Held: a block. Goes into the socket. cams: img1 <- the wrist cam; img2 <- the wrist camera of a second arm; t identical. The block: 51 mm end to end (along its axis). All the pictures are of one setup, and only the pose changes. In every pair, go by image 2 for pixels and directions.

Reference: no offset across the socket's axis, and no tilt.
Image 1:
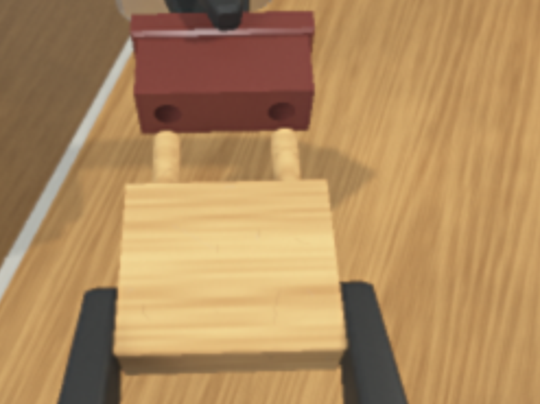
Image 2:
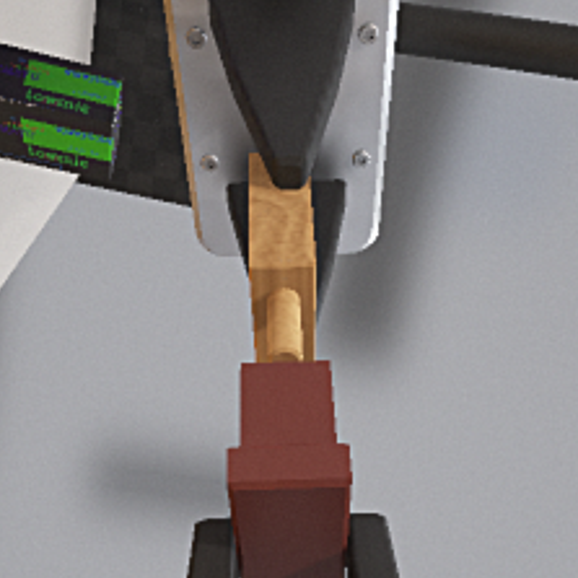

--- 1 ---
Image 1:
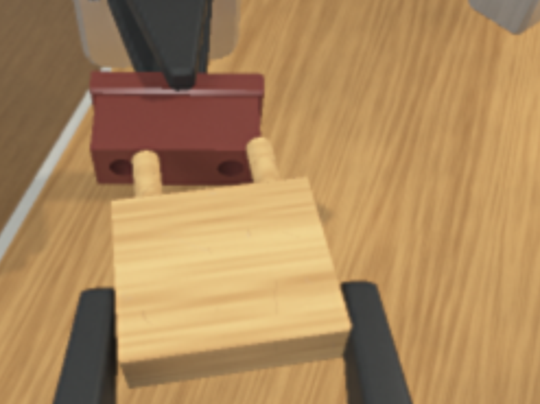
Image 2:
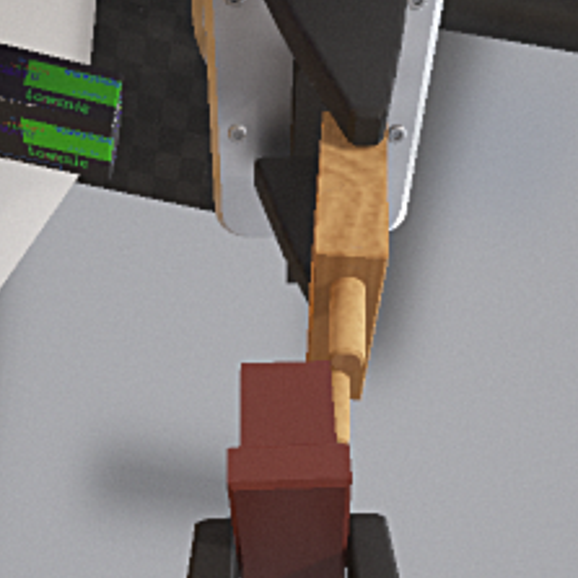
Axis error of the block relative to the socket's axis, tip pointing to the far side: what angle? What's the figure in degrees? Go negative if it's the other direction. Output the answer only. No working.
7
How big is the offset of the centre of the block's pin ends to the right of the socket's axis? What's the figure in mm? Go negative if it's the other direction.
9.0
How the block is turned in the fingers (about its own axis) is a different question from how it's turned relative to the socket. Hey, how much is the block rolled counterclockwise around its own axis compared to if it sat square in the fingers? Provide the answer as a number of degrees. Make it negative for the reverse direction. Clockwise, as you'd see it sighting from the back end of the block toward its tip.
0
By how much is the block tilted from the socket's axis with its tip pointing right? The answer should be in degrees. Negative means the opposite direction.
-5
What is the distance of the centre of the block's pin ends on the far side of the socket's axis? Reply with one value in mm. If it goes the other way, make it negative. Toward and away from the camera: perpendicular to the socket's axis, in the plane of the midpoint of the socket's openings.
-5.5
